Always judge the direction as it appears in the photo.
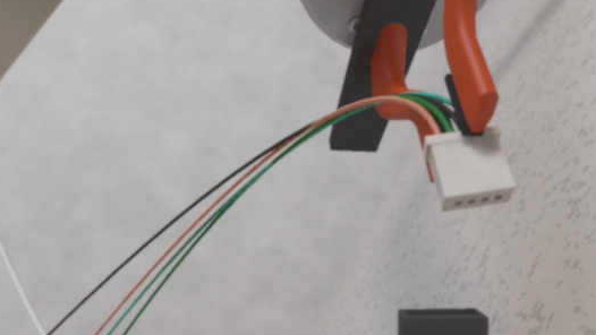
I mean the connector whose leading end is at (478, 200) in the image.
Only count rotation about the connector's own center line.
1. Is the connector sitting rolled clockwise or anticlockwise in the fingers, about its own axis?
Anticlockwise

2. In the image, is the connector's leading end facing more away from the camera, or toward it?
Toward

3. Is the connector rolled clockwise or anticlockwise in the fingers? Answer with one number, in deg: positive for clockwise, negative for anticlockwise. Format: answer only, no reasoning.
-16
